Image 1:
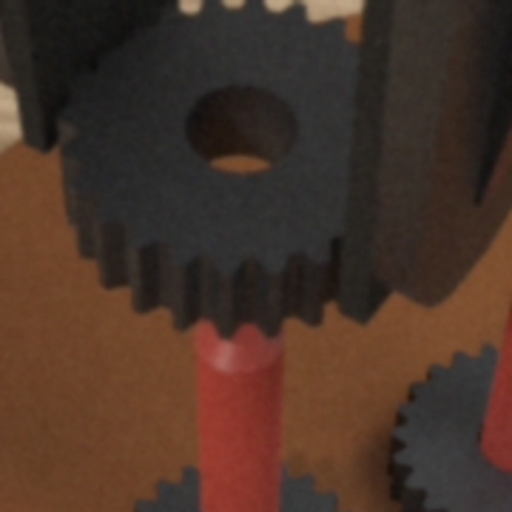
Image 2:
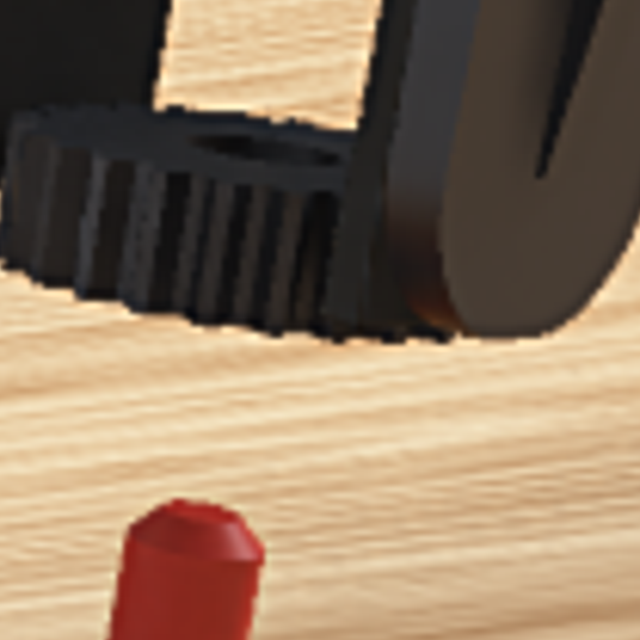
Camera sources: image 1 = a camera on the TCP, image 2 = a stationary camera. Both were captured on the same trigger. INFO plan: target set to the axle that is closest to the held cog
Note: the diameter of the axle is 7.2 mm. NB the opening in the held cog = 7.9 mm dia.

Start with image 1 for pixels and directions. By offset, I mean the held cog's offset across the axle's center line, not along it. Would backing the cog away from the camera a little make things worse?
Yes

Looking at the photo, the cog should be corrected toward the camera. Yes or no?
Yes

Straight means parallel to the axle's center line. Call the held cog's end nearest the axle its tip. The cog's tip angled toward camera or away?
away

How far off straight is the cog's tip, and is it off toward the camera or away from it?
2°, away from the camera

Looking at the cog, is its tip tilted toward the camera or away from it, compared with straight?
away
